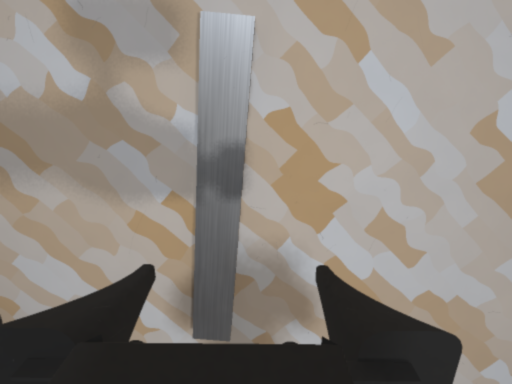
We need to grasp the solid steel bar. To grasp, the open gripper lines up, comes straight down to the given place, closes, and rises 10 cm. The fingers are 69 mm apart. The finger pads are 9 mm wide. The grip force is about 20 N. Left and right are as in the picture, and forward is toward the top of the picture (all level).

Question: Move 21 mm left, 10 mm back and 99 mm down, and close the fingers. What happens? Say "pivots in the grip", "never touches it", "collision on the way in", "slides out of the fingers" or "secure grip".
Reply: never touches it

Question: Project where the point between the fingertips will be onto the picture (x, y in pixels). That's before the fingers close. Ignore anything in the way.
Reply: (217, 208)

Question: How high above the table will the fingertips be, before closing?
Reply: 17 mm

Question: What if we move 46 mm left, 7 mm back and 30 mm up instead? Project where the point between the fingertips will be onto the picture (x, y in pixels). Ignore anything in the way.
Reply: (92, 339)

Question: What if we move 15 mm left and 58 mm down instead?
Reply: (218, 217)
